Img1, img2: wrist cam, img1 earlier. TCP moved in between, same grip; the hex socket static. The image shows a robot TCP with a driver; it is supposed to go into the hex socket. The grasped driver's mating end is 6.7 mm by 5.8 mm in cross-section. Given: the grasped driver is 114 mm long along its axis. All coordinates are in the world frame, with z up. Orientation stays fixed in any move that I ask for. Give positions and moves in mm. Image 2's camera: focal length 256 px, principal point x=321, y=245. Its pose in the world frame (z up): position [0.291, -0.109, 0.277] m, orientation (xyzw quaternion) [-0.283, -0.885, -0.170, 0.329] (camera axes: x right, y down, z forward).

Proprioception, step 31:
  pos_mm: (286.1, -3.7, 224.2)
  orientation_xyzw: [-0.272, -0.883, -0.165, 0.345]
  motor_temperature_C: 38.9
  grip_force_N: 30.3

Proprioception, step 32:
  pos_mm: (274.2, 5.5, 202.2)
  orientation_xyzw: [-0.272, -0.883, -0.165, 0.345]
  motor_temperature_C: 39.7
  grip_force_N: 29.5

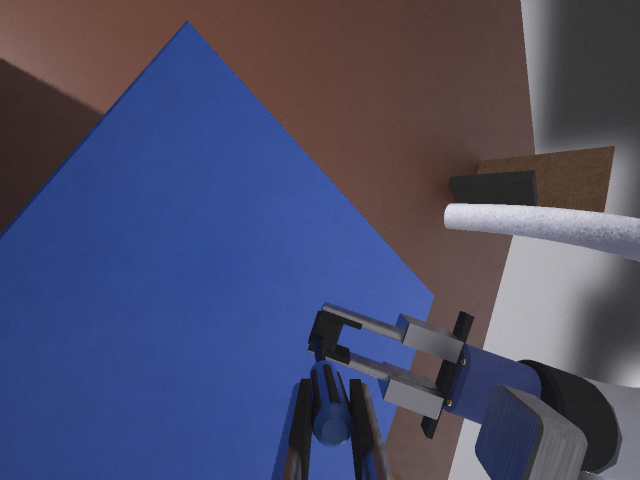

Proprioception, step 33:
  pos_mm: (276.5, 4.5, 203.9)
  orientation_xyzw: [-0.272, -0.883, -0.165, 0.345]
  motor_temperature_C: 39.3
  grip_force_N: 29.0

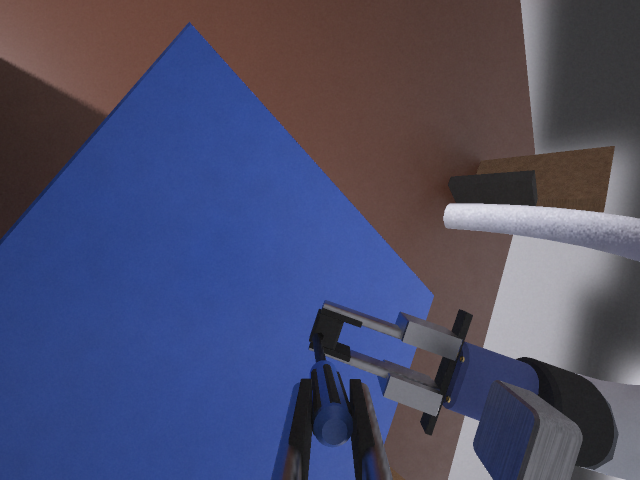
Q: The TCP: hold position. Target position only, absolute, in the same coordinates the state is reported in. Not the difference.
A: (276.5, 4.5, 203.9)
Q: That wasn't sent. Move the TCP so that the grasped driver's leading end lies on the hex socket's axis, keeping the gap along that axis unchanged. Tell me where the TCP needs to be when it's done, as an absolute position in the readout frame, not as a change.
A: (275.3, 6.2, 205.9)
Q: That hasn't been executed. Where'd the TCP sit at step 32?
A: (274.2, 5.5, 202.2)
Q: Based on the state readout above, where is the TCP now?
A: (276.5, 4.5, 203.9)
